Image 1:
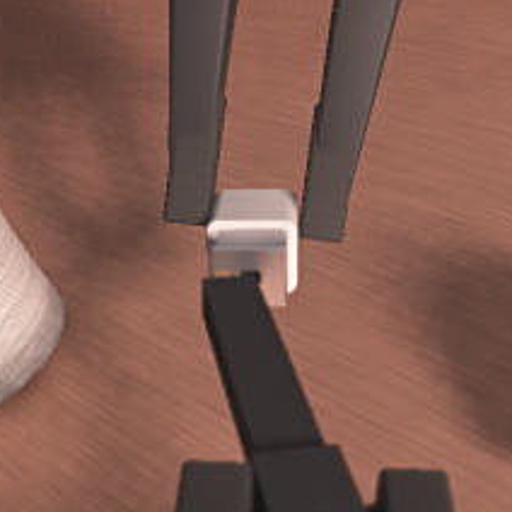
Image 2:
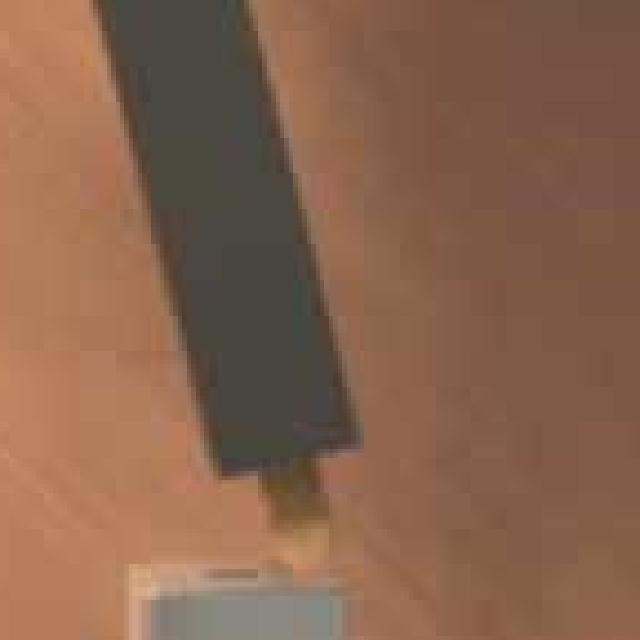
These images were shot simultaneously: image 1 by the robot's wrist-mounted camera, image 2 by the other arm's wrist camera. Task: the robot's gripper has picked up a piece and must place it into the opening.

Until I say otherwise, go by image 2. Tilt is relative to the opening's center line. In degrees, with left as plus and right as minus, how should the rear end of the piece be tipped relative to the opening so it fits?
-15°

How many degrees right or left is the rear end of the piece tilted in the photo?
15° left.

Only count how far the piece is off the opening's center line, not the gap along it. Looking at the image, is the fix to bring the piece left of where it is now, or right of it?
The fix is to bring it left.
